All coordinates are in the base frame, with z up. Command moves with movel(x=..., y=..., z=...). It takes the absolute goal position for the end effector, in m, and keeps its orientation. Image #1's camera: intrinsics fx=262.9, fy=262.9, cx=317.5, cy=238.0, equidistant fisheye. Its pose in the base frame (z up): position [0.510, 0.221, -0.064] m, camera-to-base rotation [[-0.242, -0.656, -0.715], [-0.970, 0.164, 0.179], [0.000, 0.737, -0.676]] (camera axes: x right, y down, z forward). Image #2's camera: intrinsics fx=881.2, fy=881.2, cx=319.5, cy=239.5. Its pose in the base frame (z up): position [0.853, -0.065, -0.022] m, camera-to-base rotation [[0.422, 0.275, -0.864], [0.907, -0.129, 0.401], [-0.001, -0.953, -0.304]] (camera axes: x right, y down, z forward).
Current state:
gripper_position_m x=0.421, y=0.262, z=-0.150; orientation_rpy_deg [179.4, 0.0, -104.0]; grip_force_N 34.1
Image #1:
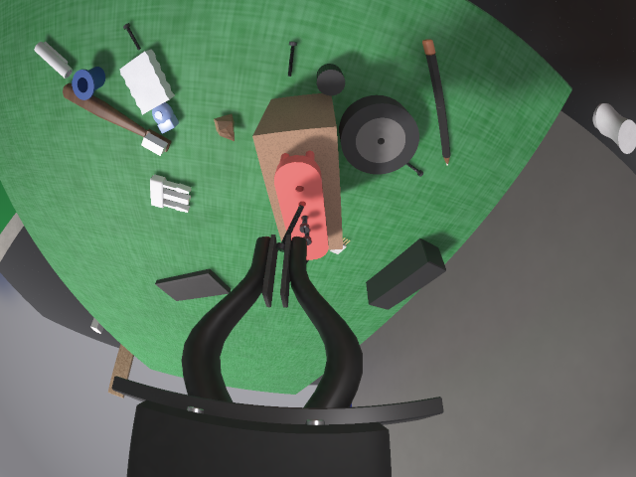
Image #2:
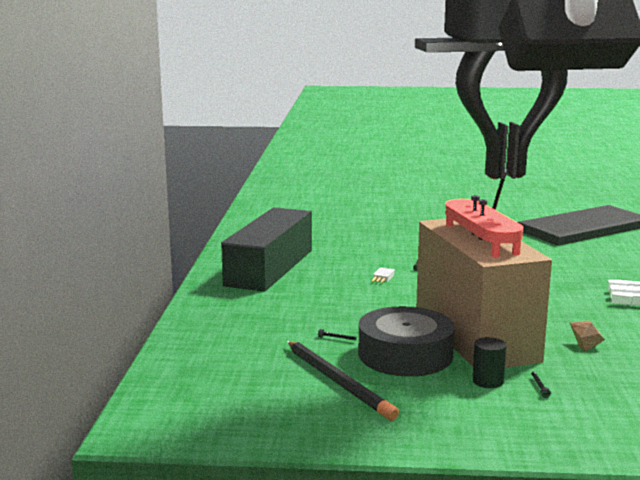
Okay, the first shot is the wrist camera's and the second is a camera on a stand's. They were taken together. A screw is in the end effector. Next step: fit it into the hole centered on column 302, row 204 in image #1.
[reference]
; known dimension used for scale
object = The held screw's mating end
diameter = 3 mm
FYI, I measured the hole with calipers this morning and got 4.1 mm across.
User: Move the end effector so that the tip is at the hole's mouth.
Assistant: movel(x=0.416, y=0.264, z=-0.158)
